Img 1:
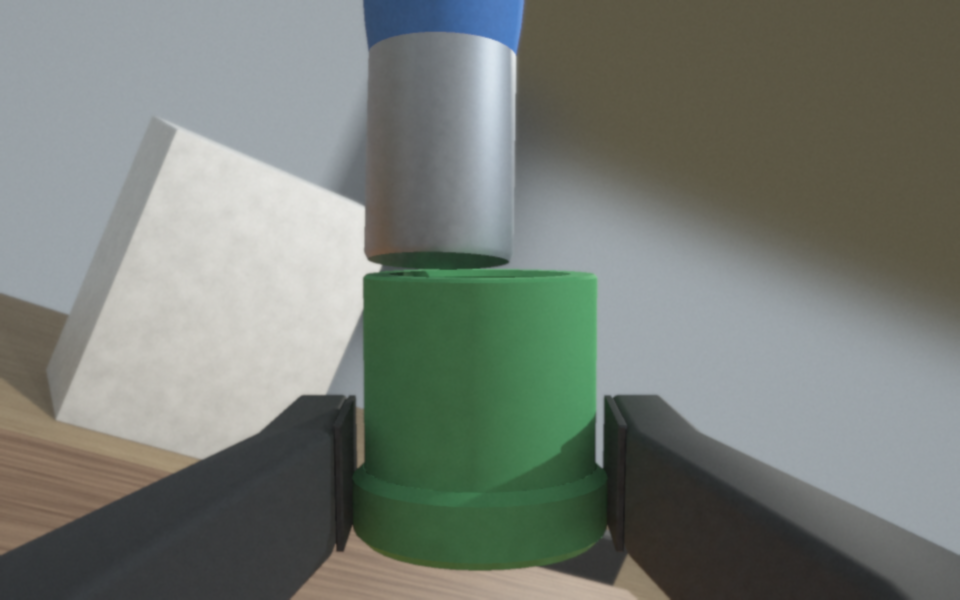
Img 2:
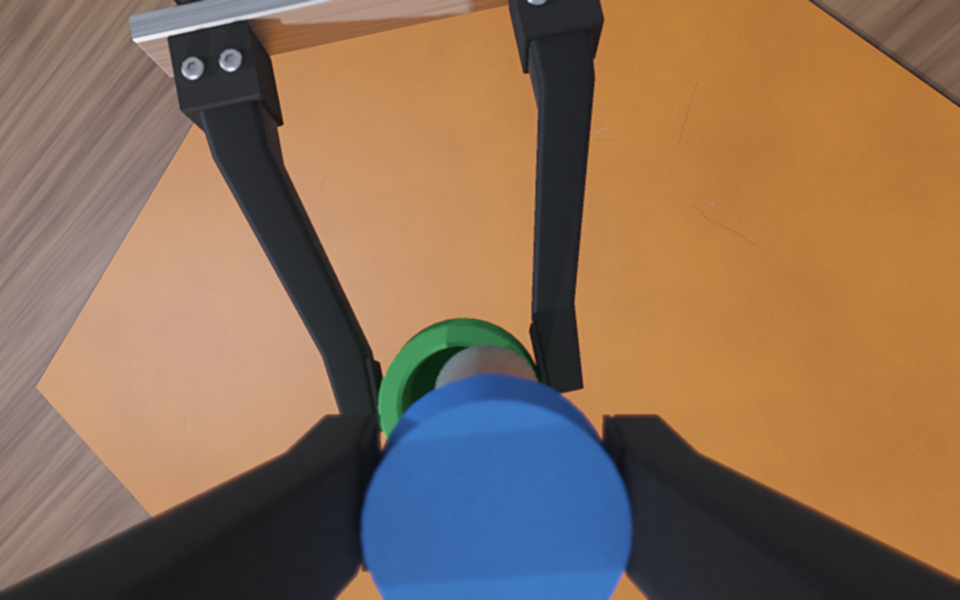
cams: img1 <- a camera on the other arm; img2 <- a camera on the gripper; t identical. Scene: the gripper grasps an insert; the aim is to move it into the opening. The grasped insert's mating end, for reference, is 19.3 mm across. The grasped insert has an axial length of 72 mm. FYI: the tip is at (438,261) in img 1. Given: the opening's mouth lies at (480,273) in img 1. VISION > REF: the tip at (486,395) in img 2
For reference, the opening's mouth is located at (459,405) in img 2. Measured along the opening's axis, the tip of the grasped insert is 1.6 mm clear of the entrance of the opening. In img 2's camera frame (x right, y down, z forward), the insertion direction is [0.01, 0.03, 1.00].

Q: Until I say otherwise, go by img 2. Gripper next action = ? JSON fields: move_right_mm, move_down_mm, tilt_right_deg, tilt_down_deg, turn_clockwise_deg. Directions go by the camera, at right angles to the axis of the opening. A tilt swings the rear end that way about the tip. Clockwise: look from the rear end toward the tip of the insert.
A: {"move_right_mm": -5.0, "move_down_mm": 2.0, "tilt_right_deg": -1, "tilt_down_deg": -9, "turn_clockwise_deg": 0}
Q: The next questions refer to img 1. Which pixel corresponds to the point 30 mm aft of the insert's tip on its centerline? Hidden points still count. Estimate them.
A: (442,35)
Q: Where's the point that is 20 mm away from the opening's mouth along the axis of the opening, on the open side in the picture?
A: (480,118)
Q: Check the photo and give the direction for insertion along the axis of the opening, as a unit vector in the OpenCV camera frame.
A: [0.00, 1.00, 0.07]
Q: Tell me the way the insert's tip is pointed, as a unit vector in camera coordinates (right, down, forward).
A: [-0.01, 1.00, -0.09]
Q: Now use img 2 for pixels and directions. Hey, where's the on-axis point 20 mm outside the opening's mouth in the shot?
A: (456,413)
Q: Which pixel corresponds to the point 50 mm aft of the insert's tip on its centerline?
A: (492,475)
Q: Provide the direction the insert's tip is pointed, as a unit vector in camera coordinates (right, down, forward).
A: [-0.01, -0.13, 0.99]
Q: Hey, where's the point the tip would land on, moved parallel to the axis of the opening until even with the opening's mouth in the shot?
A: (486,394)
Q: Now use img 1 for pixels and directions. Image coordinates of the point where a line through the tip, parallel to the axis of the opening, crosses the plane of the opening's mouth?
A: (438,273)
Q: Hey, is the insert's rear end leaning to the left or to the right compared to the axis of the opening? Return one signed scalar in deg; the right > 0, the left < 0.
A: 1
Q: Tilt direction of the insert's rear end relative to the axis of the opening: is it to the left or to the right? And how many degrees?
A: right, 1 deg
